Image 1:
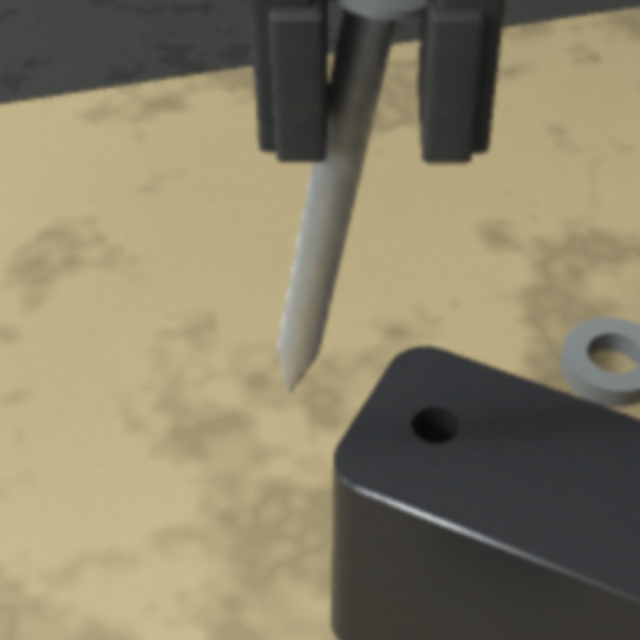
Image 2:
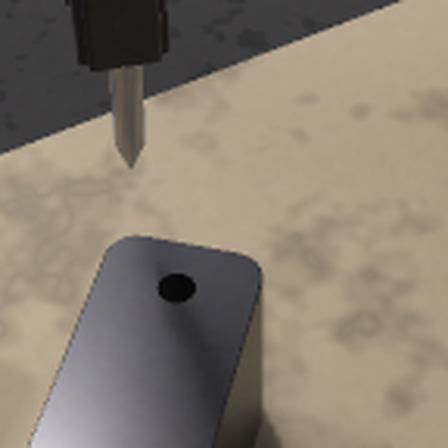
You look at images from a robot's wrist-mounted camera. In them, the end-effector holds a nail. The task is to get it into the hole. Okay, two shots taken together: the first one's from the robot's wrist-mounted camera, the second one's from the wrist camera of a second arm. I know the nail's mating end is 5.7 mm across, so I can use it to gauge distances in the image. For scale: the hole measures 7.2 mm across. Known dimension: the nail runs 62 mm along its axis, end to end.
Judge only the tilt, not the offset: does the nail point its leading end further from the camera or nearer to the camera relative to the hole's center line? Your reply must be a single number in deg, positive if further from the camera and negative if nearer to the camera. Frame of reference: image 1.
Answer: -1
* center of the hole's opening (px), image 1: (435, 425)
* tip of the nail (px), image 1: (289, 390)
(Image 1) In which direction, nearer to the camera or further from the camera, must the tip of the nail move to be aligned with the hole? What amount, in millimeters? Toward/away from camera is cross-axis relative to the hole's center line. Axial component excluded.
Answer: 5.3 mm further
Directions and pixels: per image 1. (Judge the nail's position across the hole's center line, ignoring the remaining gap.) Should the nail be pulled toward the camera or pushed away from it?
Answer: pushed
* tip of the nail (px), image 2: (131, 167)
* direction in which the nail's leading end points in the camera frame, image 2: [0.01, 0.60, 0.80]
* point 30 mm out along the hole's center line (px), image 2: (169, 177)
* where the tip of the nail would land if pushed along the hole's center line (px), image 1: (290, 446)
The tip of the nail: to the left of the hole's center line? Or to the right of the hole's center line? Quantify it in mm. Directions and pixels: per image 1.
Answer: 20.8 mm left
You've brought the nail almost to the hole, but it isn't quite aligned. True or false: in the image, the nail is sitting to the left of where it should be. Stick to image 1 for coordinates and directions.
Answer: True
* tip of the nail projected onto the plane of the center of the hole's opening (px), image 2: (134, 210)
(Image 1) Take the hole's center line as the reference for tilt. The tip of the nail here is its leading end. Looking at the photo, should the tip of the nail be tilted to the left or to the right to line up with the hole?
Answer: To the right.
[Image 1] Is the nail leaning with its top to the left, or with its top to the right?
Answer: Top to the right
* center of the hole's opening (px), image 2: (176, 288)
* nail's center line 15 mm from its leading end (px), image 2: (128, 120)
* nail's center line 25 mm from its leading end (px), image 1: (318, 254)
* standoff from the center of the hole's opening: 12.1 mm
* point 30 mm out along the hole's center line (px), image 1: (452, 273)
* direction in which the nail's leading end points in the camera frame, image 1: [-0.18, 0.65, 0.74]
